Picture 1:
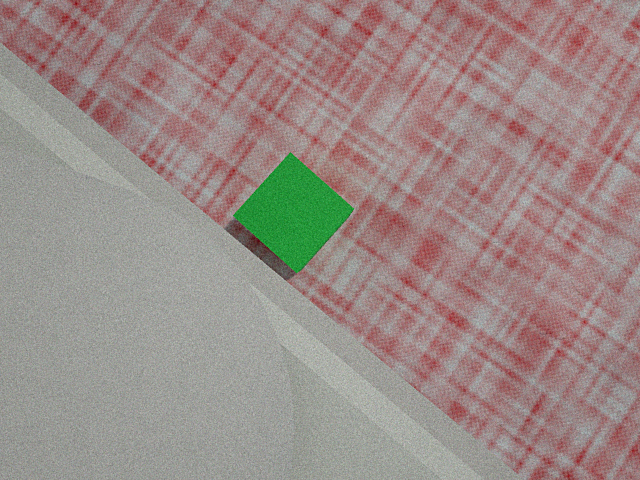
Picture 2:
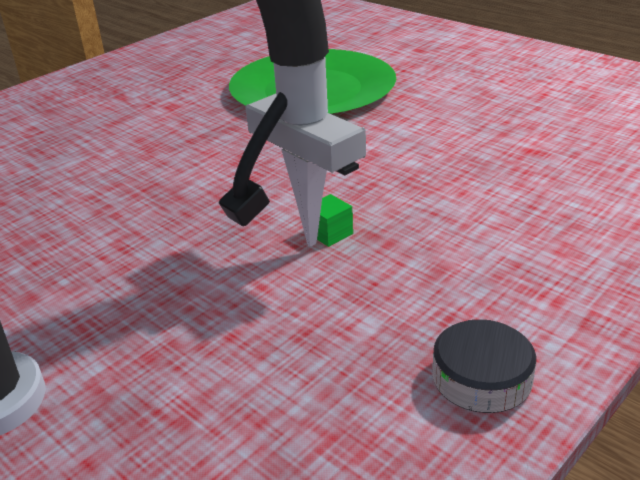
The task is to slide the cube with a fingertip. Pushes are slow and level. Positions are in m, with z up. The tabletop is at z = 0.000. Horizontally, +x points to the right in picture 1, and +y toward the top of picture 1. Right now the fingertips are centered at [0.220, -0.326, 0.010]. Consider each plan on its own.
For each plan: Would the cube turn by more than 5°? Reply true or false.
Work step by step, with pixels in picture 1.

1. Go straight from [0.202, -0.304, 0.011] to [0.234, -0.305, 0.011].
Center of mass: [296, 216]
Path: [231, 247] to [296, 249]
Looking along the push, its line passes 0.015 m right of the center of mass.
Pushing on the right turns it counterclockwise.
Answer: true

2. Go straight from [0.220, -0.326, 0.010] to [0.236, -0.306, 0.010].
Center of mass: [296, 216]
Path: [266, 291] to [299, 252]
Looking along the push, its line passes 0.012 m right of the center of mass.
Pushing on the right turns it counterclockwise.
Answer: true

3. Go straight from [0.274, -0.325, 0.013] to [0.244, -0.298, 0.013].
Center of mass: [296, 216]
Path: [378, 290] to [316, 235]
The line of the push goes through the center of mass.
That leaves almost no lever to turn it.
Answer: false

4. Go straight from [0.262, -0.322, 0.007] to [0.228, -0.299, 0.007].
Center of mass: [296, 216]
Path: [352, 283] to [285, 237]
Looking along the push, its line passes 0.011 m left of the center of mass.
Pushing on the left turns it clockwise.
Answer: true

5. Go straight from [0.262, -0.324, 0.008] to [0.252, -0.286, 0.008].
Center of mass: [296, 216]
Path: [352, 287] to [332, 211]
Looking along the push, its line passes 0.018 m right of the center of mass.
Pushing on the right turns it counterclockwise.
Answer: true

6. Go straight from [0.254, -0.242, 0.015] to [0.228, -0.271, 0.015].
Center of mass: [296, 216]
Path: [336, 120] to [283, 178]
Looking along the push, its line passes 0.017 m right of the center of mass.
Pushing on the right turns it counterclockwise.
Answer: true

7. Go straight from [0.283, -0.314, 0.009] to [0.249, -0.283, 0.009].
Center of mass: [296, 216]
Path: [396, 267] to [326, 204]
Looking along the push, its line passes 0.015 m right of the center of mass.
Pushing on the right turns it counterclockwise.
Answer: true
